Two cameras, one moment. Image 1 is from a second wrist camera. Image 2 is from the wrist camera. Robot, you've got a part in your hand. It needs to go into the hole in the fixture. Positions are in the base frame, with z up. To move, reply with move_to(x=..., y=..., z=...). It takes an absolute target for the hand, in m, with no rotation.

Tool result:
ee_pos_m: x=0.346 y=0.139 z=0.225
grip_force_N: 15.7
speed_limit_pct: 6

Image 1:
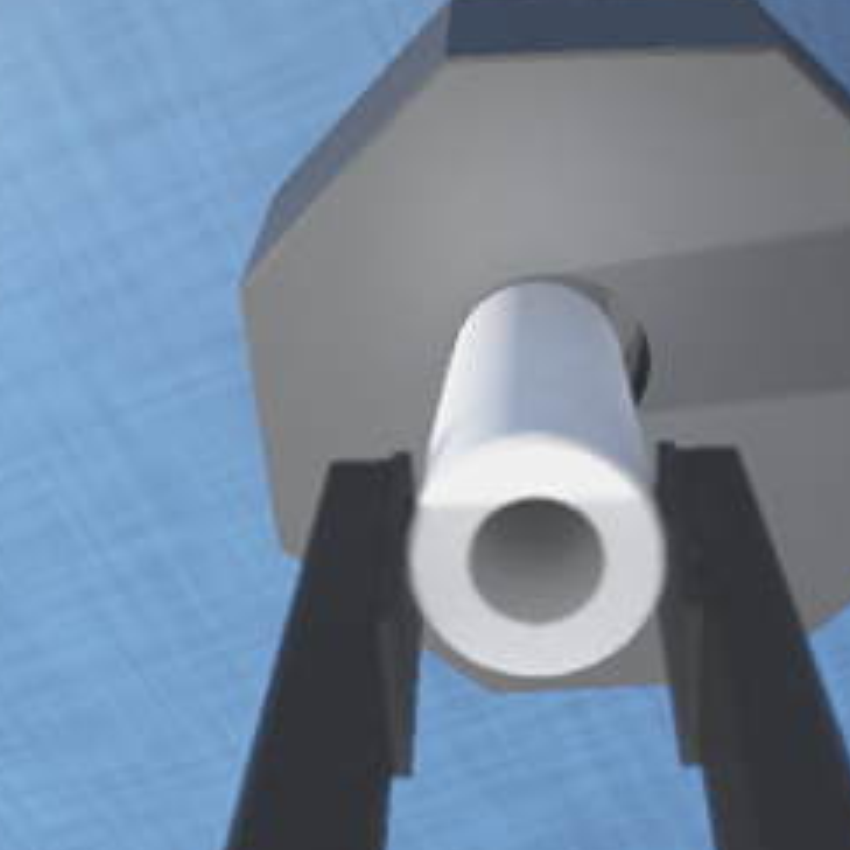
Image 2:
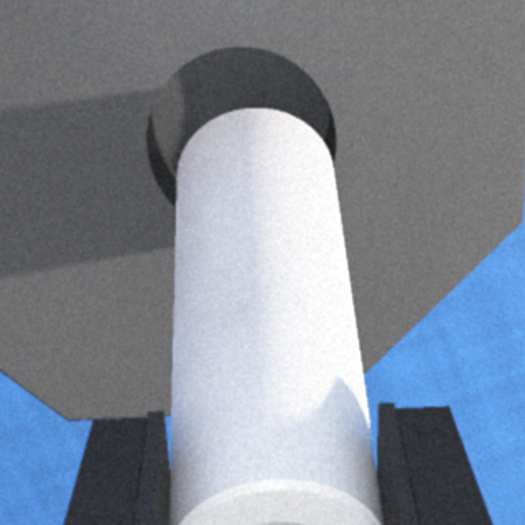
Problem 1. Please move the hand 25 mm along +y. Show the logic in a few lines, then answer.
Now at x=0.346 y=0.139 z=0.225
Move by x=0.000 y=0.025 z=0.000
x: 0.346 + 0.000 = 0.346
y: 0.139 + 0.025 = 0.164
z: 0.225 + 0.000 = 0.225
Answer: move_to(x=0.346, y=0.164, z=0.225)
